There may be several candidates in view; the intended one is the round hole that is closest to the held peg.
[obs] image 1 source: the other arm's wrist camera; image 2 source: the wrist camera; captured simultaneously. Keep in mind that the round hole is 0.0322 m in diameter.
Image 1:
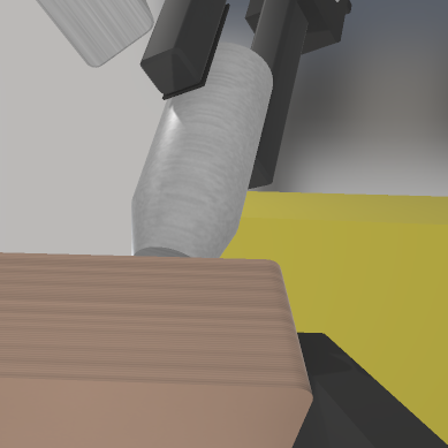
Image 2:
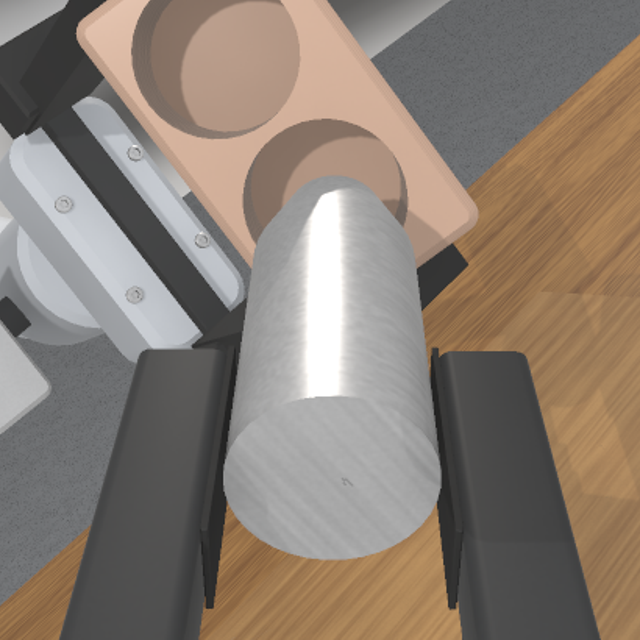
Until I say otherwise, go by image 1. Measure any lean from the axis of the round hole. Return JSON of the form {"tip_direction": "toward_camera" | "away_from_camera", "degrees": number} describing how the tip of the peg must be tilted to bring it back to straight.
{"tip_direction": "toward_camera", "degrees": 10}

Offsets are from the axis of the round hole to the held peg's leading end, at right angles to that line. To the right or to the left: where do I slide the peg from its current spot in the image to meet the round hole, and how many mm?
To the left, 2 mm

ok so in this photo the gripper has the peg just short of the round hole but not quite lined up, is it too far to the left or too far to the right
too far to the right

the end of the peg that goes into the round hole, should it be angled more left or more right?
right

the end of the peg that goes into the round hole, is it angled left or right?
left

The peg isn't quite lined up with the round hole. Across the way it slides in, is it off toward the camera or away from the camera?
away
